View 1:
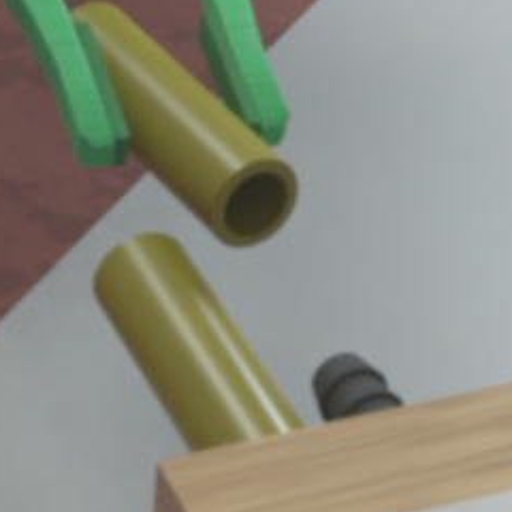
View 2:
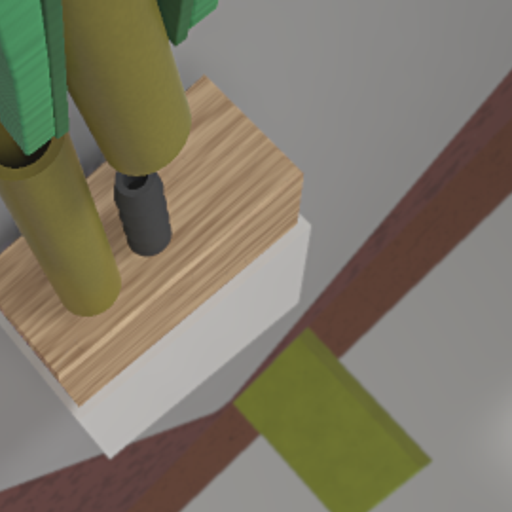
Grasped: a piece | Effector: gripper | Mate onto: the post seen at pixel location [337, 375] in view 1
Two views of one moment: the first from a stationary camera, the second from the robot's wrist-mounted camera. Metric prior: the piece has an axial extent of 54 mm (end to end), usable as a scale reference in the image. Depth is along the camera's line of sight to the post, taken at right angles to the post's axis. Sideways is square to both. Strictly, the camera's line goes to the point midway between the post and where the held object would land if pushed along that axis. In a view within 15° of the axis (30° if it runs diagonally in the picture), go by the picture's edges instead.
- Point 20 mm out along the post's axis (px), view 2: [117, 109]
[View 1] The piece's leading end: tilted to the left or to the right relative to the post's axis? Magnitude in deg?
7.2° right
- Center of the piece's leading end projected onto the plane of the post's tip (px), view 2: [164, 222]
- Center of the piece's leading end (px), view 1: [255, 204]
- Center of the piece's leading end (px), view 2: [145, 130]
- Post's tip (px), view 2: [134, 177]
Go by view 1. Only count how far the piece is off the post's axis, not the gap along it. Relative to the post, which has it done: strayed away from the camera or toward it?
toward
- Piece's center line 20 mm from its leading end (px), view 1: [189, 141]
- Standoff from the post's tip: 27.9 mm
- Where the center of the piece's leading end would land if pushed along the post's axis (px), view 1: [334, 312]
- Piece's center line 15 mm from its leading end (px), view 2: [118, 68]
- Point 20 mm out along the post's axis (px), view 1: [281, 296]
